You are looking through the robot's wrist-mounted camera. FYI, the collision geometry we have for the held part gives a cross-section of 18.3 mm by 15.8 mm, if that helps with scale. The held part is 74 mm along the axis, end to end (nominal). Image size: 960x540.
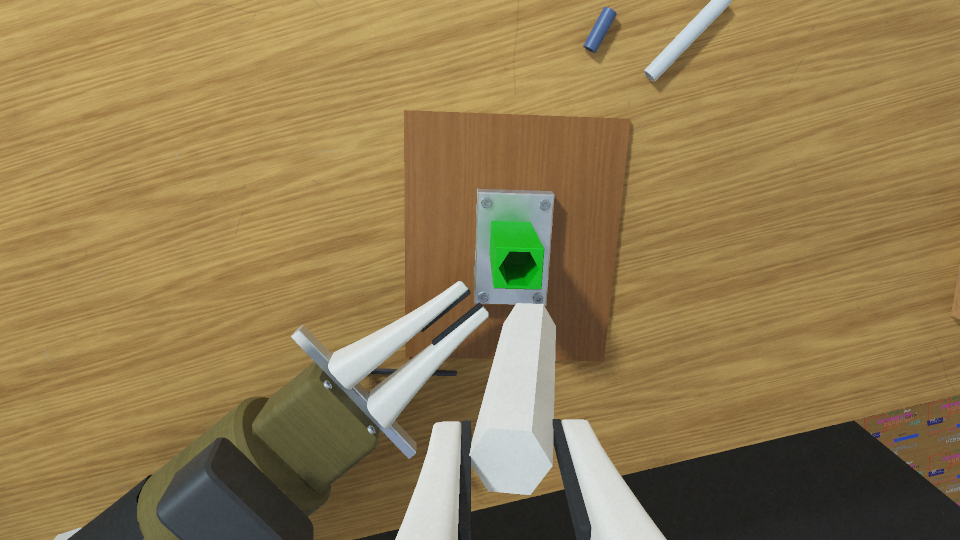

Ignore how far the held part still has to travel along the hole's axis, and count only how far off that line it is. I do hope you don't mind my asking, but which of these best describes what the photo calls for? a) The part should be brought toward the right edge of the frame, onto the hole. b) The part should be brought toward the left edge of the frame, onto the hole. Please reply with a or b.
a

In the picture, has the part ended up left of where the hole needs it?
Yes

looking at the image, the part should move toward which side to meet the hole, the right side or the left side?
the right side

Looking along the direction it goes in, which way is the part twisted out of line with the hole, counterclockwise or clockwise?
It's twisted 2° counterclockwise out of line.

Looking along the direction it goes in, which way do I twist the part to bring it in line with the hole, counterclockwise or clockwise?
Twist it 2° clockwise.

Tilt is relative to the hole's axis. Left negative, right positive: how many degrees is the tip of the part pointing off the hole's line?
9°

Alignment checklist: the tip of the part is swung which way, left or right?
right
